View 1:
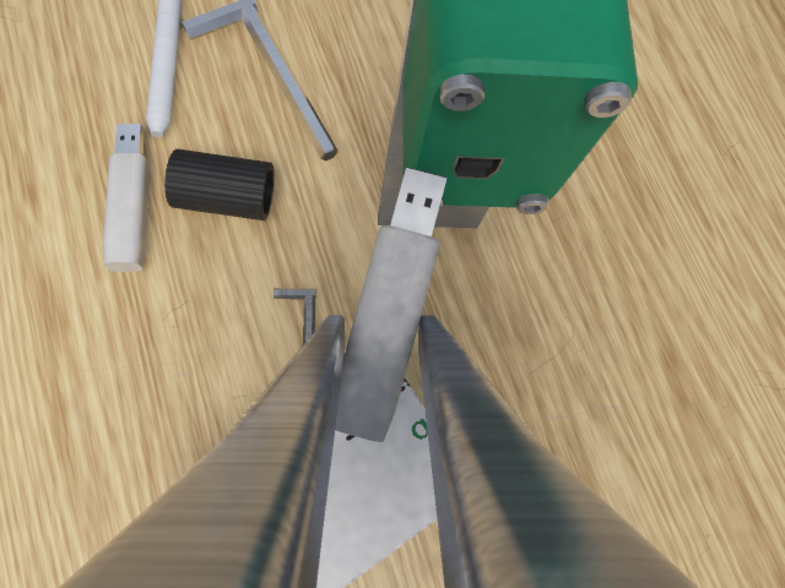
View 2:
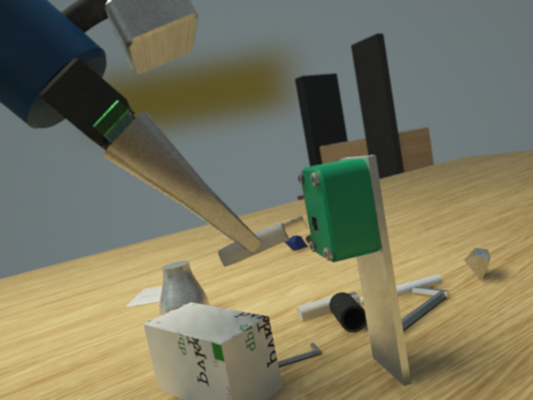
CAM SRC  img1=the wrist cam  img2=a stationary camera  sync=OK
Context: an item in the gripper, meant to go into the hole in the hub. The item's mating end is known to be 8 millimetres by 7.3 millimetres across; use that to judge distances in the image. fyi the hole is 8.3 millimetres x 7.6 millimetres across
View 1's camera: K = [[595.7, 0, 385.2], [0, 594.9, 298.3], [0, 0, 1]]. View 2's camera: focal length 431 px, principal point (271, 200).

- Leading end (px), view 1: (426, 176)
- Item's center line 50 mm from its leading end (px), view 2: (224, 257)
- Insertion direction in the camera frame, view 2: [0.96, -0.20, 0.22]
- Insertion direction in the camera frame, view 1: [0.00, -0.96, 0.28]
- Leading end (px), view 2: (304, 222)

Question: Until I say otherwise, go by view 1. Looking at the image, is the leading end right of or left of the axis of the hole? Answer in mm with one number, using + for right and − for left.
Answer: -10
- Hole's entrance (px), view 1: (476, 168)

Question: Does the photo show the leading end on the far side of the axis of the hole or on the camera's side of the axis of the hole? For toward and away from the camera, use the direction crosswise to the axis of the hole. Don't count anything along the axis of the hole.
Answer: Camera's side

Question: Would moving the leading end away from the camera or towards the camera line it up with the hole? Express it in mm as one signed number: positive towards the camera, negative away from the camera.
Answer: -2
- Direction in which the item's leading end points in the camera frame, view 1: [0.26, -0.96, 0.05]
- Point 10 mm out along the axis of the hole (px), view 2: (297, 228)

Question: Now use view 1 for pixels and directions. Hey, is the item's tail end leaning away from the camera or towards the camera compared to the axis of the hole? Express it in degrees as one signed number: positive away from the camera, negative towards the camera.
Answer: 11

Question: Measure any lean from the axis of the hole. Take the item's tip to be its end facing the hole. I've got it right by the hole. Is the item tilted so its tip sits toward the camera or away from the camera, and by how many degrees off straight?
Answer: Tip toward the camera, 11°

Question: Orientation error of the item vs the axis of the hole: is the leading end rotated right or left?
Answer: Right

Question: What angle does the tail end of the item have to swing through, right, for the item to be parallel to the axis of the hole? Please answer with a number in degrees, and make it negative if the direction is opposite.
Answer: 16
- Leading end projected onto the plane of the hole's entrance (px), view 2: (309, 221)
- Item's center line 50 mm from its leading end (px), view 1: (358, 425)
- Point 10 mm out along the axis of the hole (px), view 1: (478, 214)
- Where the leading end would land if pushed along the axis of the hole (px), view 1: (425, 164)
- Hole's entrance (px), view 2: (315, 224)

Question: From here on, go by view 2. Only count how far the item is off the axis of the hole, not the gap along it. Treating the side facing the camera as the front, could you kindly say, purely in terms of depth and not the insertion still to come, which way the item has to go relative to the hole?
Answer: Toward the front

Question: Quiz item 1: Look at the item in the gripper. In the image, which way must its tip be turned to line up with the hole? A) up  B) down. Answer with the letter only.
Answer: B

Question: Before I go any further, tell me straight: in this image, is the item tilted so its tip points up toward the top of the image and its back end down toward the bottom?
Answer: Yes
